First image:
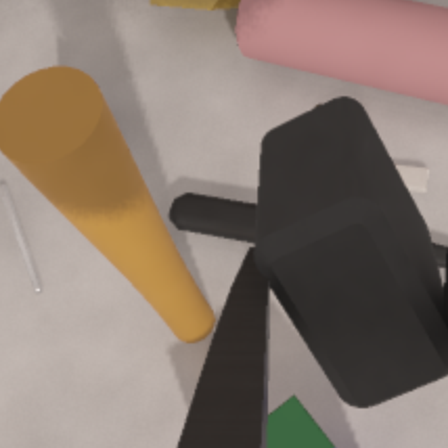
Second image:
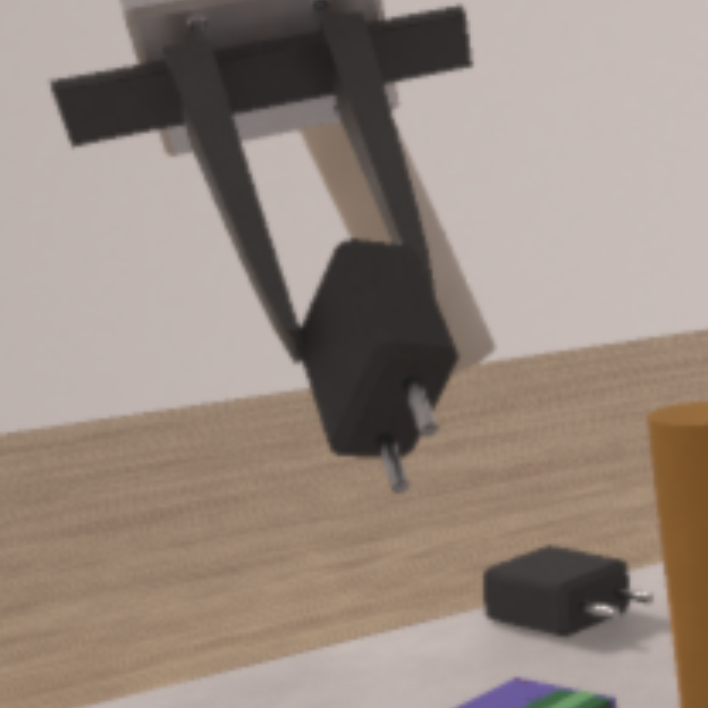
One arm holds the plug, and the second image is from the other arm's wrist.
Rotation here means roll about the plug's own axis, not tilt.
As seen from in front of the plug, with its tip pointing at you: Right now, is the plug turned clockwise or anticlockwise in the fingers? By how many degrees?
27.9 degrees clockwise
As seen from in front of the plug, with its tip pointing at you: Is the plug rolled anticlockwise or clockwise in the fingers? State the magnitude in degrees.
27.9 degrees clockwise
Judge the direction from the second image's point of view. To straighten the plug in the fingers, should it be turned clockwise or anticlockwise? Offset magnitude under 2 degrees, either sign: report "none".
Anticlockwise
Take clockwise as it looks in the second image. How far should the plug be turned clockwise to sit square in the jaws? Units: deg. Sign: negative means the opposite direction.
-27.9
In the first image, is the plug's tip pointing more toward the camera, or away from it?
Away
